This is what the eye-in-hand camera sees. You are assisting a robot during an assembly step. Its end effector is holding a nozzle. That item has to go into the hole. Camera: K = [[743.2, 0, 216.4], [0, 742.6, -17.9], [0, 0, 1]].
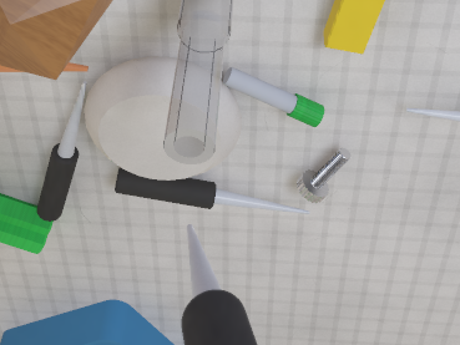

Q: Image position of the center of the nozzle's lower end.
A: (189, 226)

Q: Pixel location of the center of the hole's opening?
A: (189, 147)

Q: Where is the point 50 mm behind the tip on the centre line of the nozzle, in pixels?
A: (216, 330)

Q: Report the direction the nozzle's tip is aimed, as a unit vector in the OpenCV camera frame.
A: [-0.13, -0.05, 0.99]

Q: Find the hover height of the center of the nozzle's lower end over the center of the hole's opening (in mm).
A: 25.2 mm

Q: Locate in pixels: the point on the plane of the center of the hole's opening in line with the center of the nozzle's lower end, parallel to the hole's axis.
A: (198, 149)

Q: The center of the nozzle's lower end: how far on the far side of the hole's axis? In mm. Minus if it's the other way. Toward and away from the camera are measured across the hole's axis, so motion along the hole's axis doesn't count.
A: 0.7

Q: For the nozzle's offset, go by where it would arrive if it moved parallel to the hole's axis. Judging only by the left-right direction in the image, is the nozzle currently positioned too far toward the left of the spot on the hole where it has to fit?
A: No

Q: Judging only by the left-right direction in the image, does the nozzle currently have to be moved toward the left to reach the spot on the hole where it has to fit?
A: Yes

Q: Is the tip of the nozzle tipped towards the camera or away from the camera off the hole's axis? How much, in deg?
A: away, 34°

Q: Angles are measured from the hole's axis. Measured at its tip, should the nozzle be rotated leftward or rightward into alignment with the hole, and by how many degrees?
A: Rightward, 8°

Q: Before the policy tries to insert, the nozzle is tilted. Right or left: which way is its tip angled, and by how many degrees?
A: Left, 8 degrees
